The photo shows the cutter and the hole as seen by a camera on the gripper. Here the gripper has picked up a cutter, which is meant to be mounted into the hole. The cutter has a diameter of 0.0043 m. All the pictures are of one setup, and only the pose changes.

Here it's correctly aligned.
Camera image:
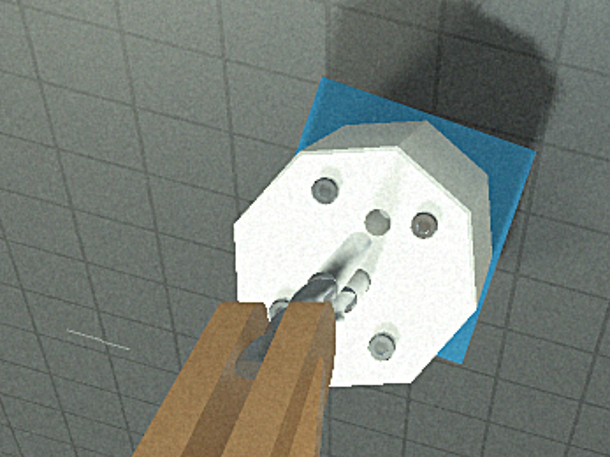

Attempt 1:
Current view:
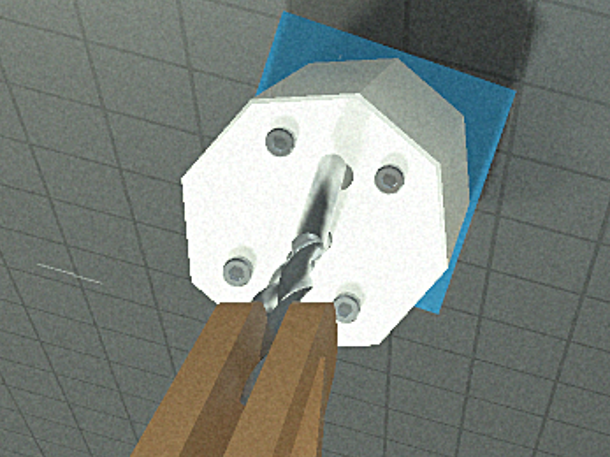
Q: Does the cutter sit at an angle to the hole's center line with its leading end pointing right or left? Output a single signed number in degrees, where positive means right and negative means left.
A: -4
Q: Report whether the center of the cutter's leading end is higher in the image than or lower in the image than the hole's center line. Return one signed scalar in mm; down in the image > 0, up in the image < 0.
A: -2.3
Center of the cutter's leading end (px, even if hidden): [332, 165]
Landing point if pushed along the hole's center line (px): [335, 161]

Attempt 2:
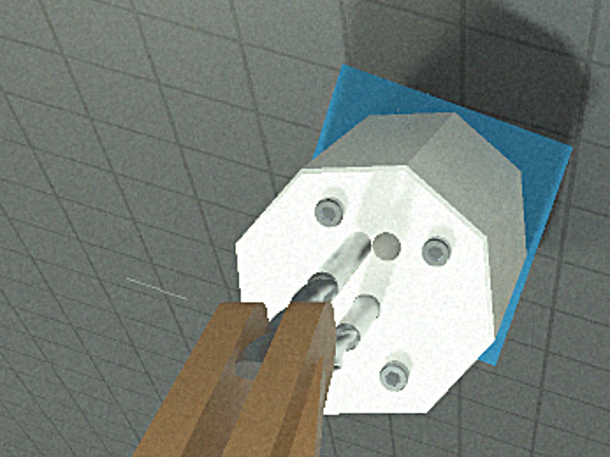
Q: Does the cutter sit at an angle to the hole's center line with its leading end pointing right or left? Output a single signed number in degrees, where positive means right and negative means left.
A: -5
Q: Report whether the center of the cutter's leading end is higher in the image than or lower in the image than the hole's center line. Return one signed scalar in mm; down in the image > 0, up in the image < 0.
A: -0.7
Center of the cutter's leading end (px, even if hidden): [358, 244]
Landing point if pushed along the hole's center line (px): [361, 241]

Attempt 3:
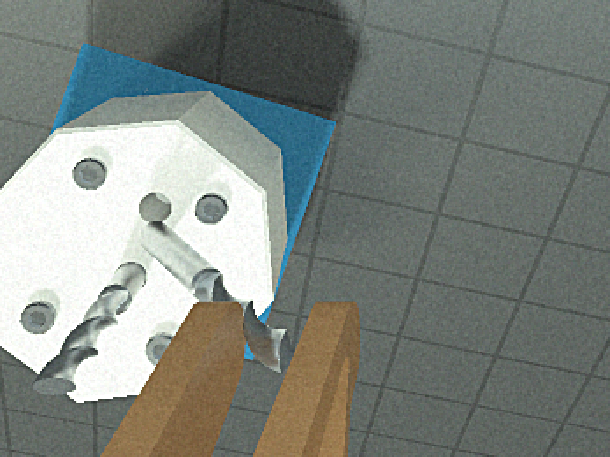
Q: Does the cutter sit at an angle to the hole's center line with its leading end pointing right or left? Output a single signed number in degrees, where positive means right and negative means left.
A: -25
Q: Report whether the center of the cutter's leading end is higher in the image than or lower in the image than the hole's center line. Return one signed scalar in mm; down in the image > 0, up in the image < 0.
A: +3.7
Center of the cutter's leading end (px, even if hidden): [153, 234]
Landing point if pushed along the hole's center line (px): [155, 233]

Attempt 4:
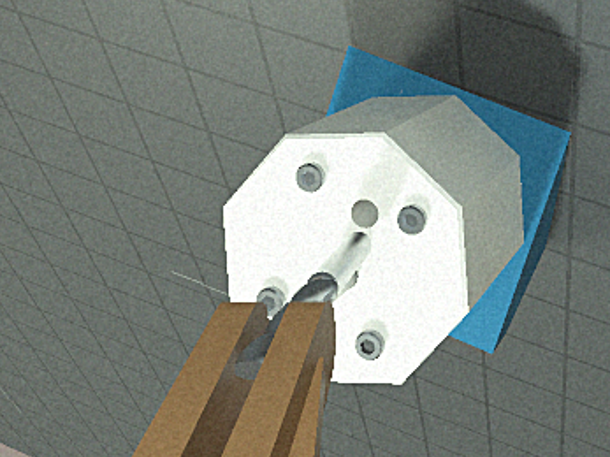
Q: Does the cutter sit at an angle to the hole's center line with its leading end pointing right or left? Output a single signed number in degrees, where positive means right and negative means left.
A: -11
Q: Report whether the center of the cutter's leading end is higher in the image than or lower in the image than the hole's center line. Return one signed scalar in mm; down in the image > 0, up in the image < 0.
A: +4.0
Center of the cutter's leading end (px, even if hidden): [358, 244]
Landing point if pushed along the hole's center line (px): [366, 238]

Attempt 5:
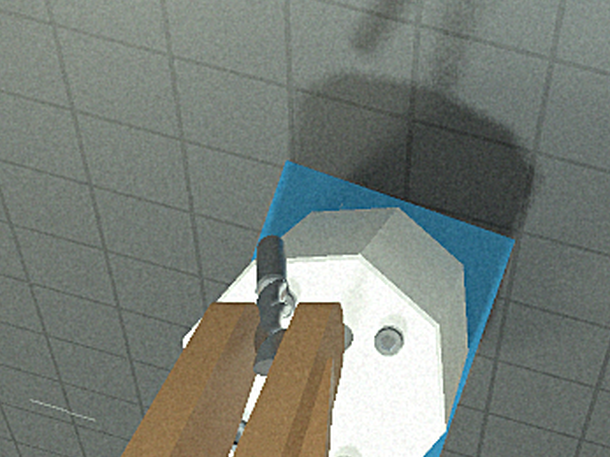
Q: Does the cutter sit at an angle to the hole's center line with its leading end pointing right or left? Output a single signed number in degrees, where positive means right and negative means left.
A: -16
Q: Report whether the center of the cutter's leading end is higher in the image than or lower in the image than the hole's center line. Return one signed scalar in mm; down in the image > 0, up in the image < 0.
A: -14.7
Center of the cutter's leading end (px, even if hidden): [271, 248]
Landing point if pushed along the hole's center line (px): [277, 242]

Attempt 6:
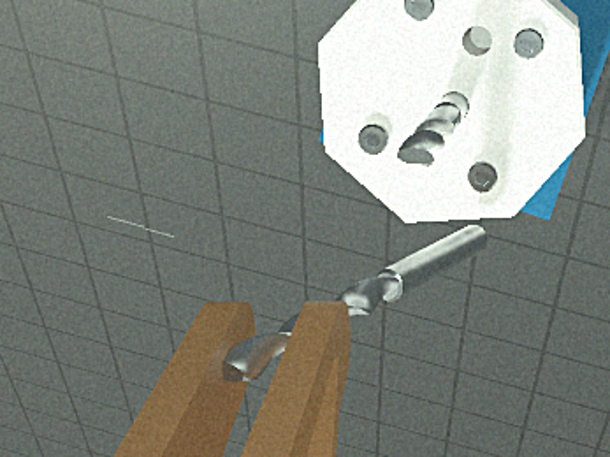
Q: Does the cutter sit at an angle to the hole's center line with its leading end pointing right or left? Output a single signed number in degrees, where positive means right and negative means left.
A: +23
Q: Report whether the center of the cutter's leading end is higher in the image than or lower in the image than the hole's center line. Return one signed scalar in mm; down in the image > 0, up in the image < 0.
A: +29.4
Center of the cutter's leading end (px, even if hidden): [476, 238]
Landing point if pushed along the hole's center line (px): [478, 231]

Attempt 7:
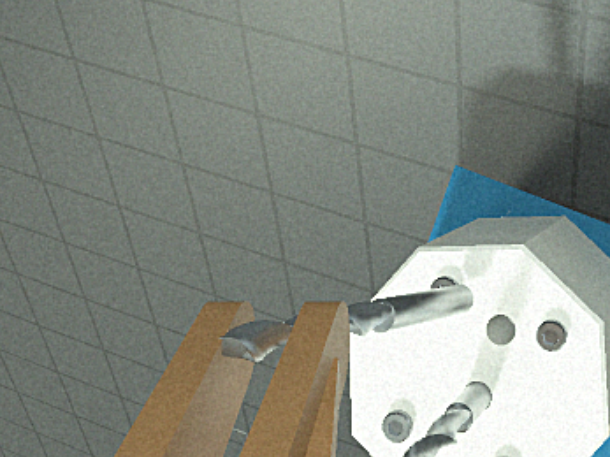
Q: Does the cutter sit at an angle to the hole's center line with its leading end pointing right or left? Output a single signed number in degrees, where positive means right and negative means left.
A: +10
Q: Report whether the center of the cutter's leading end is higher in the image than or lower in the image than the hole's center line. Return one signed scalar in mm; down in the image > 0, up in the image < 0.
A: -5.0
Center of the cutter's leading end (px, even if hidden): [461, 298]
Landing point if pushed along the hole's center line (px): [466, 295]
